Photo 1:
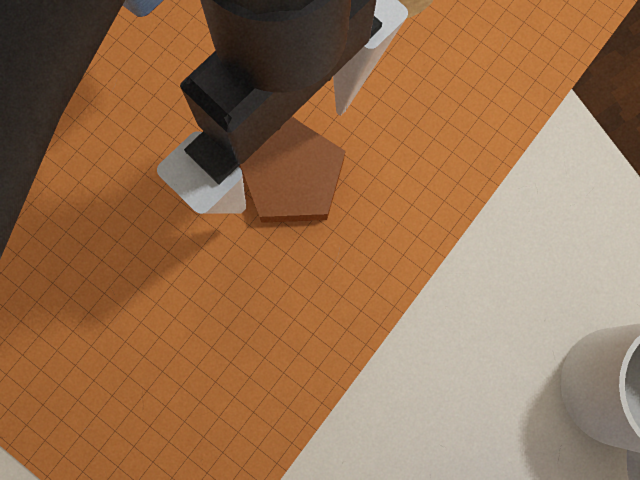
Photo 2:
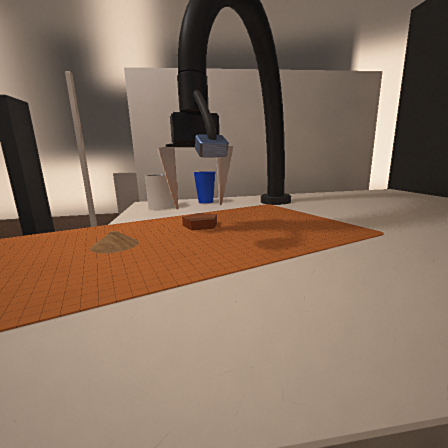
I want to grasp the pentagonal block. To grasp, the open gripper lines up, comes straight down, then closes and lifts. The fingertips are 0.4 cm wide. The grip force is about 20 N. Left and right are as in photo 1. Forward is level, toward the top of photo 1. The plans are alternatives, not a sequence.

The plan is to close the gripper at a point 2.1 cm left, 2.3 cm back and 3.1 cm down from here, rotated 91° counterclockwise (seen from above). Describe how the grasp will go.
It slips out as the fingers close.

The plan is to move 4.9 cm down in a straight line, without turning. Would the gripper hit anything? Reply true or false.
true

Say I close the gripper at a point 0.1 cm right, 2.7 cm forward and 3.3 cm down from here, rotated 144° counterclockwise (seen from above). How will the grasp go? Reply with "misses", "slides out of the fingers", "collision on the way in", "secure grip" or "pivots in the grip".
slides out of the fingers

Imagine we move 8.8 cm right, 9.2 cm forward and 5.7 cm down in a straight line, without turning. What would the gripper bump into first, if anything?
The pentagonal block

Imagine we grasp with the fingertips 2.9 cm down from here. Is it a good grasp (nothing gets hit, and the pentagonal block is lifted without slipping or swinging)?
Yes

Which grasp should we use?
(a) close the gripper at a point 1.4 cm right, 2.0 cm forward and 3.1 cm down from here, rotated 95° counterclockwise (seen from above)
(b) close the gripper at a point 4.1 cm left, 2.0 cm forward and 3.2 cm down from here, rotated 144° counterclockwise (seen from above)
(a)

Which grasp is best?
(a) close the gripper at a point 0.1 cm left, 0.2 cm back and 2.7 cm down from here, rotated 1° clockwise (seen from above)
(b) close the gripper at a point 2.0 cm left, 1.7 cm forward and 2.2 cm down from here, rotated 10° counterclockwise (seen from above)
(a)

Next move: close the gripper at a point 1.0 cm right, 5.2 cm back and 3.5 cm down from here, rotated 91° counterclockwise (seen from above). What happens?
A finger hits the pentagonal block on the way in.
